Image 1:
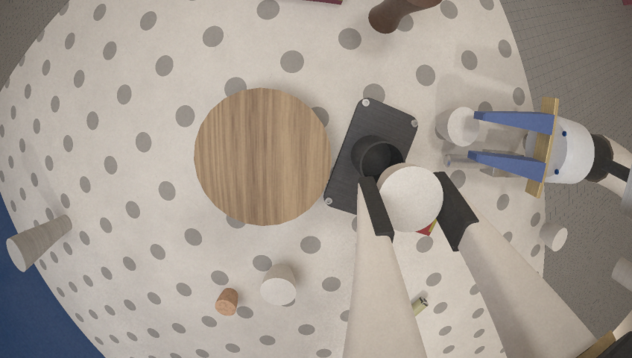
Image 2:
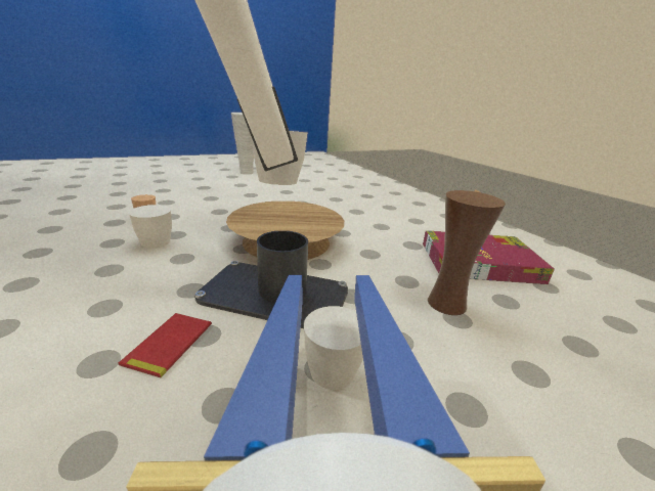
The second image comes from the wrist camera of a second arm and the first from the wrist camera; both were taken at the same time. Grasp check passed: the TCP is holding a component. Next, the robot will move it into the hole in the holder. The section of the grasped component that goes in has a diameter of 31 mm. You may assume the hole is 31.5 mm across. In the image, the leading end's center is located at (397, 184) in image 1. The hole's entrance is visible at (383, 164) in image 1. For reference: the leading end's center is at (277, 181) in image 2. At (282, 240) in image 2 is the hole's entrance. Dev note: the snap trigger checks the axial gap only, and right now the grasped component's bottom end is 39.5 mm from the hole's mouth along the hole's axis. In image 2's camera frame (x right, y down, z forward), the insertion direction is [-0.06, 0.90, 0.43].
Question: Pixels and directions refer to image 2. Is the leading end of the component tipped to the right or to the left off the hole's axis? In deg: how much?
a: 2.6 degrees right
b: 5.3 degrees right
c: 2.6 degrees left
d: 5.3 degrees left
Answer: c
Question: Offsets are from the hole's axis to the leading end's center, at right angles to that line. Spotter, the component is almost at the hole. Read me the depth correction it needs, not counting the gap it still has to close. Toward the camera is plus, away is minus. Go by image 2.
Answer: +2 mm
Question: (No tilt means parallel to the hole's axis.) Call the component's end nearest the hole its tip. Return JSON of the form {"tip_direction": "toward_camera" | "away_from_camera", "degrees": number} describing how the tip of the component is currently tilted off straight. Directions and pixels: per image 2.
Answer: {"tip_direction": "toward_camera", "degrees": 6.4}
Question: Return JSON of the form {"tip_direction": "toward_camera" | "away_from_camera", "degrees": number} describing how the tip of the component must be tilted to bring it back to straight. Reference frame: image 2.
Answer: {"tip_direction": "away_from_camera", "degrees": 6.4}
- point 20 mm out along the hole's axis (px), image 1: (391, 171)
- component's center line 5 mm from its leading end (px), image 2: (278, 173)
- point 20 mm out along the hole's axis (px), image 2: (282, 212)
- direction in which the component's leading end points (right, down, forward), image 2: [-0.09, 0.94, 0.32]
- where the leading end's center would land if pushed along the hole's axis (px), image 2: (278, 239)
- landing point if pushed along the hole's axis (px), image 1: (379, 169)
